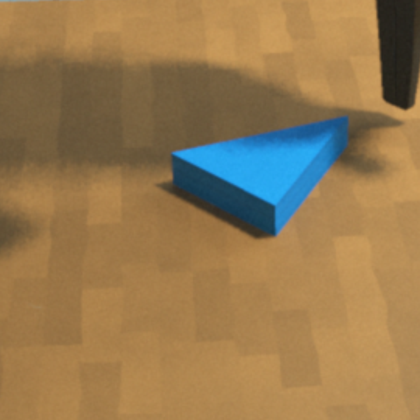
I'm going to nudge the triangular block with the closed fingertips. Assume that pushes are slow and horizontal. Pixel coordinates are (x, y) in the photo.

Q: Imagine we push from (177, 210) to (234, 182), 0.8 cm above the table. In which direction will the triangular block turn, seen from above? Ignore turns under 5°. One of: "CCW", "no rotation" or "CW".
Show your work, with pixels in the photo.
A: In the photo, it goes mostly right.
The center of mass is at (266, 171).
The push's line passes through the center of mass.
Pushing right, through the center of mass, slides it with almost no turn.
Answer: no rotation
